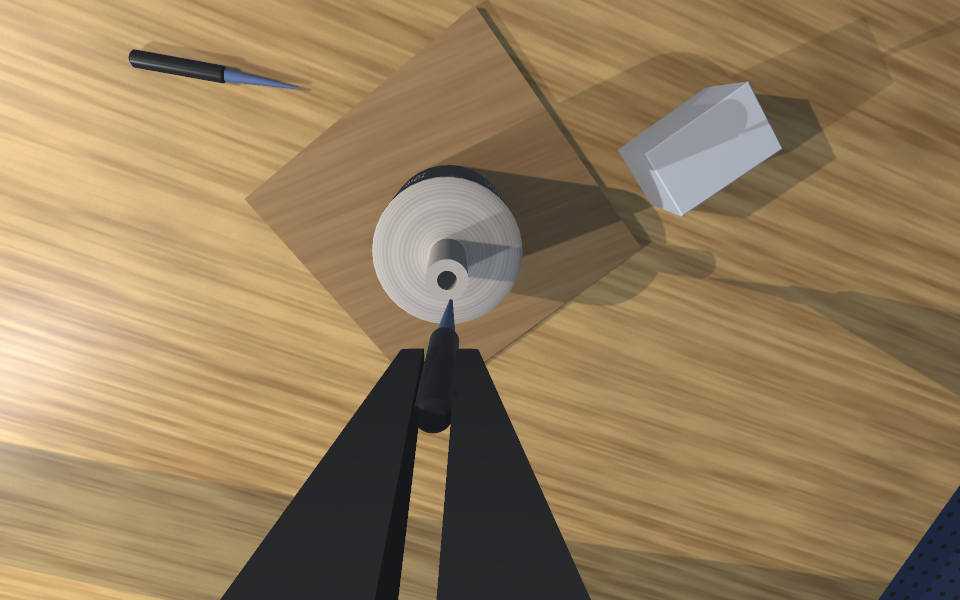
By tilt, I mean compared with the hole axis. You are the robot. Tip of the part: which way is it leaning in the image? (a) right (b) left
a
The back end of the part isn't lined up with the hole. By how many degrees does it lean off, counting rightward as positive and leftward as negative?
-3°
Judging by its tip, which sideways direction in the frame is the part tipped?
Right
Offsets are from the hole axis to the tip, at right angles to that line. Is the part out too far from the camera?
Yes
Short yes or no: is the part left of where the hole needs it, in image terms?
No
